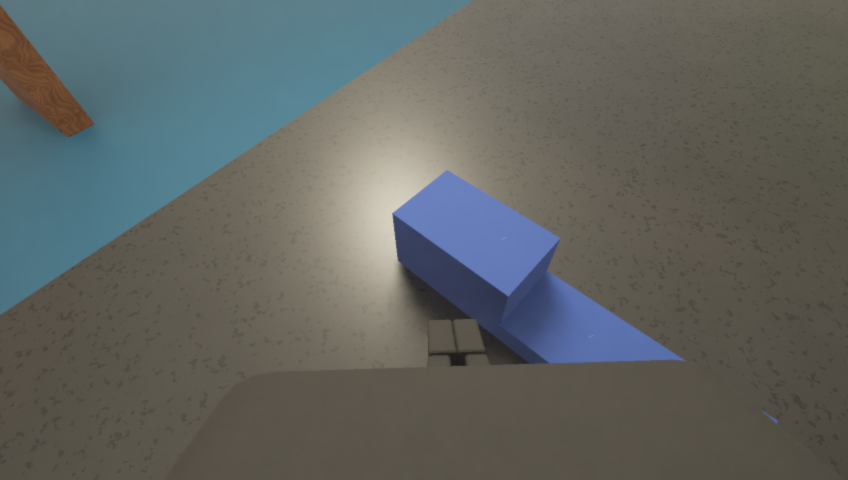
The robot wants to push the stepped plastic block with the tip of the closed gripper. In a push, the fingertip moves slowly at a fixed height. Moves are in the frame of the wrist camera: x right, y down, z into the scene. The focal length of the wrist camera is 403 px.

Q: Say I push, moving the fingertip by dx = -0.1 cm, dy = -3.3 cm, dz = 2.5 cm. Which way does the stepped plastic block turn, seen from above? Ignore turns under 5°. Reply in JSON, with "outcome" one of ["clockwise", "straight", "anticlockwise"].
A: {"outcome": "clockwise"}
